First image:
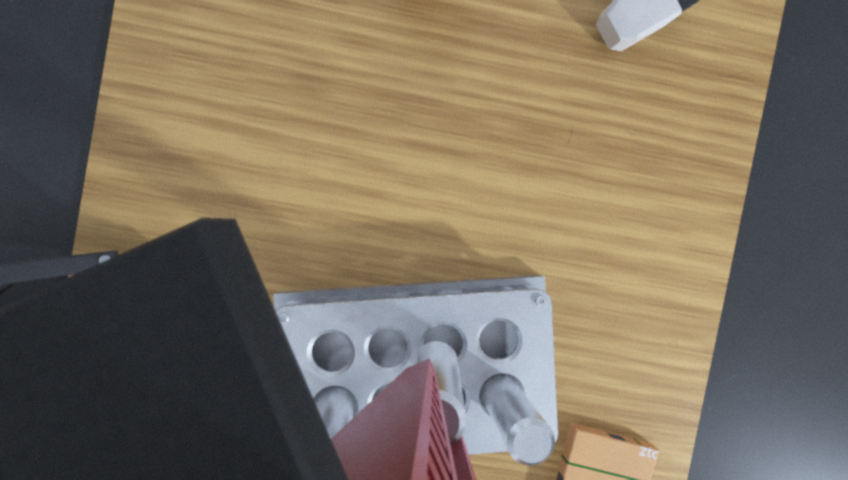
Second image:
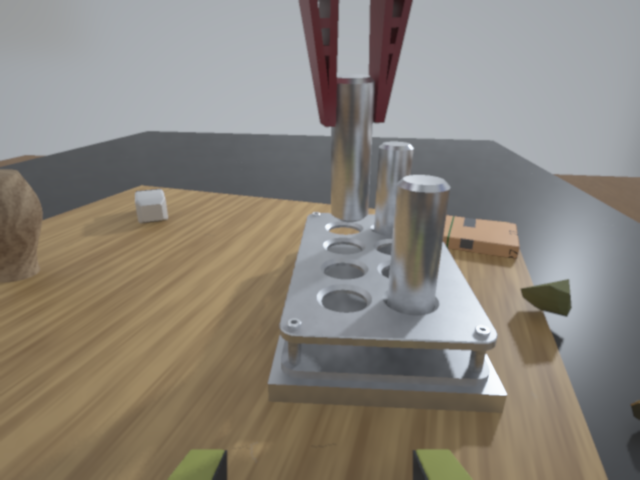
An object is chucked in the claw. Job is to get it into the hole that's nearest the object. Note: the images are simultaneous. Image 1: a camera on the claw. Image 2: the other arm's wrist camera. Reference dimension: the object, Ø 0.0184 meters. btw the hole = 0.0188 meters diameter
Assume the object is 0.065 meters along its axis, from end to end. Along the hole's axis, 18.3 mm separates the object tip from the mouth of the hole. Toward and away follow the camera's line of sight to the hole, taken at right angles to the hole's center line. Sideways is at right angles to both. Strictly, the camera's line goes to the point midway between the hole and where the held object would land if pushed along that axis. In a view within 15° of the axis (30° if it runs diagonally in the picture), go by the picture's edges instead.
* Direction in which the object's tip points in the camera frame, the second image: [0.01, 0.88, 0.47]
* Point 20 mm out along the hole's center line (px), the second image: (345, 209)
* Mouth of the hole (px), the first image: (443, 345)
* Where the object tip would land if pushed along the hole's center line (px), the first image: (432, 349)
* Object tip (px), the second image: (349, 216)
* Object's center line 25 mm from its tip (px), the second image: (350, 167)
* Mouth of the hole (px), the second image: (344, 245)

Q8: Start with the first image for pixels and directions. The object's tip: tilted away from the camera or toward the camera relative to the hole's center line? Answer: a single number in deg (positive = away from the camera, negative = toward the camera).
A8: 2

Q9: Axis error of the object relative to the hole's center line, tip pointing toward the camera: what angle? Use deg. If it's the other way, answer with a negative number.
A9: -2
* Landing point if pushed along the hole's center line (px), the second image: (348, 249)
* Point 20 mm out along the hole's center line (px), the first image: (448, 357)

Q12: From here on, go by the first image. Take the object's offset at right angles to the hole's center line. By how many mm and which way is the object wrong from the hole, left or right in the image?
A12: 6 mm left

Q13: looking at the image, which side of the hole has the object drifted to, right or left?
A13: left

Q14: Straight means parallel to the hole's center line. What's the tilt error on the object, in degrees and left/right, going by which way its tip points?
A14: 5° right
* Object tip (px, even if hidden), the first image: (436, 361)
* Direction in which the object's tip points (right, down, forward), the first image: [0.05, -0.03, 1.00]
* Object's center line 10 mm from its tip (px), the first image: (436, 368)

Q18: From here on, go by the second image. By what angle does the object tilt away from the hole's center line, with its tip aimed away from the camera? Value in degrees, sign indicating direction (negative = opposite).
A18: 6

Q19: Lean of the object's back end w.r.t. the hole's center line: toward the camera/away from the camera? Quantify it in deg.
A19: 6° toward

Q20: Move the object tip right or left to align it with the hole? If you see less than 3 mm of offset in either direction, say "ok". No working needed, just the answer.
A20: ok
